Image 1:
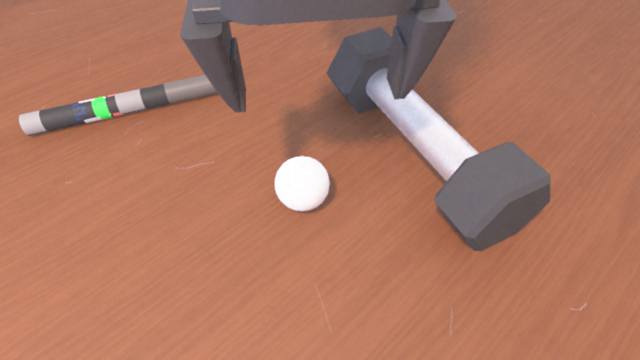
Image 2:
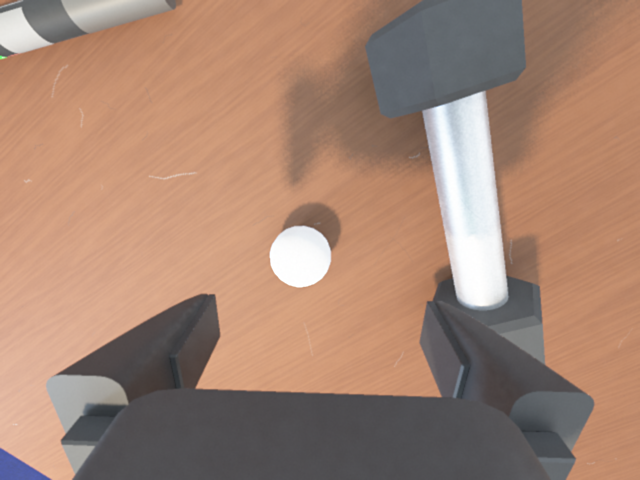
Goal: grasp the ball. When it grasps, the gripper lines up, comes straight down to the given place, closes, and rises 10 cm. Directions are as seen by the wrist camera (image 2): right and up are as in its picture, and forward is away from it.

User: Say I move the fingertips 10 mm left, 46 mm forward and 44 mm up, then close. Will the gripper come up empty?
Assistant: Yes.

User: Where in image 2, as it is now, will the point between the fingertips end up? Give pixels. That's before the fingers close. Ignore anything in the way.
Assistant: (300, 207)

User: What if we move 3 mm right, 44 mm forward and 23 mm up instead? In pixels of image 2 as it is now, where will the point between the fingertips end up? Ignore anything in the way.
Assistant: (325, 248)

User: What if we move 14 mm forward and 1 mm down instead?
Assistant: (319, 310)

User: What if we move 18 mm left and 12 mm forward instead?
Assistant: (272, 310)

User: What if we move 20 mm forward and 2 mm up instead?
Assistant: (320, 300)

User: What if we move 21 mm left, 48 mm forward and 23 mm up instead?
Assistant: (278, 249)

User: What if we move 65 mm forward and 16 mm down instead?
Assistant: (320, 316)
